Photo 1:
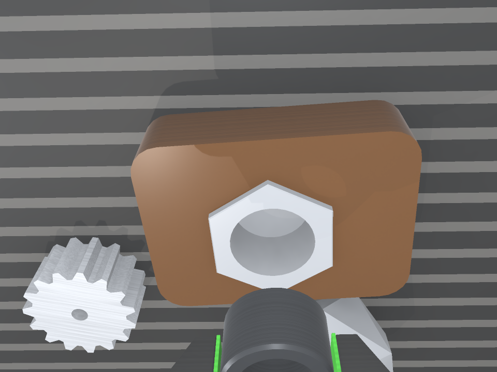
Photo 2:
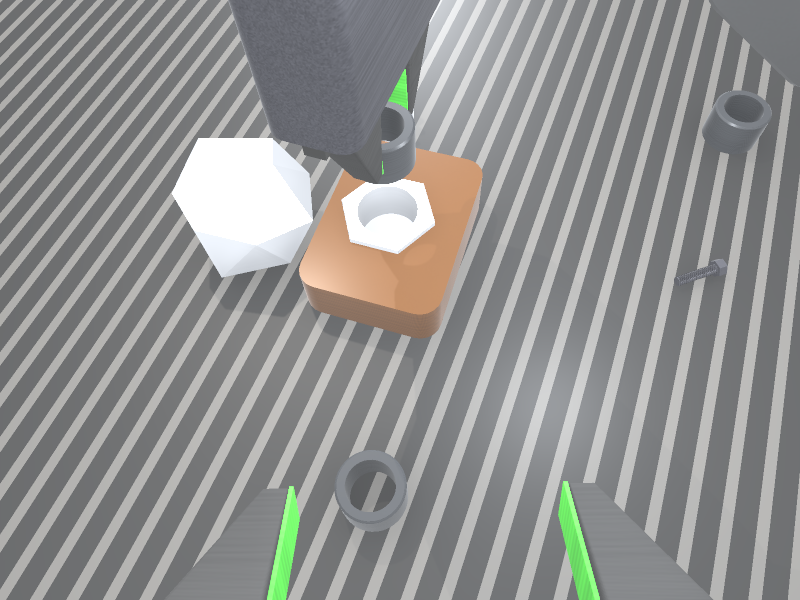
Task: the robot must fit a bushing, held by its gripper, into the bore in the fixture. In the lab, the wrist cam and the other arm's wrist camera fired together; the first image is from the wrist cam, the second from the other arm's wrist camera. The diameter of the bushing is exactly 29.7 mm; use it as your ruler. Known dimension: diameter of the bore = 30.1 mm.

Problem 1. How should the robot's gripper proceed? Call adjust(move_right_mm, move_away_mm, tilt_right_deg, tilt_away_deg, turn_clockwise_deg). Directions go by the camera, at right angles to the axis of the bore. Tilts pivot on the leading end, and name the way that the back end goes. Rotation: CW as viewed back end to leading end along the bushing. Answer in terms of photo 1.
adjust(0.0, -0.1, 0, 0, 0)
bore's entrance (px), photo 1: [272, 243]
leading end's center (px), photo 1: [275, 325]
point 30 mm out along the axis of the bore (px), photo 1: [274, 305]
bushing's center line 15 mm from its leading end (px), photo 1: [276, 368]
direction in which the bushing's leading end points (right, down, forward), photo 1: [0.02, -0.53, 0.85]
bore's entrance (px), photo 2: [387, 210]
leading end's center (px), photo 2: [382, 158]
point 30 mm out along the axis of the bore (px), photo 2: [383, 170]
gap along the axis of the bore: 38 mm
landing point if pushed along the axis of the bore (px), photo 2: [387, 210]
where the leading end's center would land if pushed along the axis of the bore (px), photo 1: [272, 243]
